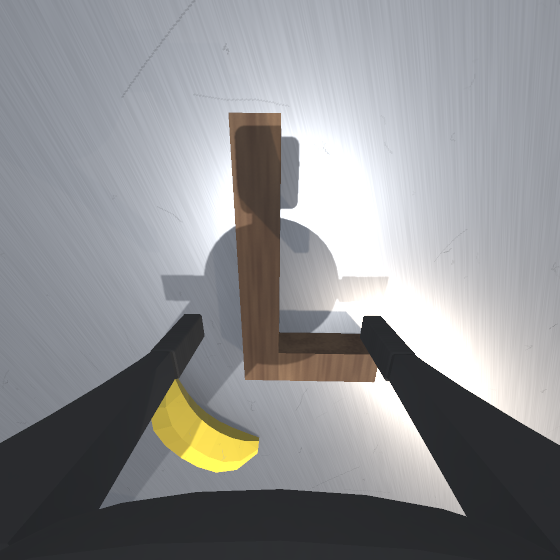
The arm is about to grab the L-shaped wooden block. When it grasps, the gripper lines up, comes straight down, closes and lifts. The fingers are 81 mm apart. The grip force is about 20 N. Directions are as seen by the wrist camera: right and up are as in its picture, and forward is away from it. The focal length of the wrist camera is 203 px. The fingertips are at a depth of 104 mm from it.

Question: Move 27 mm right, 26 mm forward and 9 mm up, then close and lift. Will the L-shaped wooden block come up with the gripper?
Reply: No
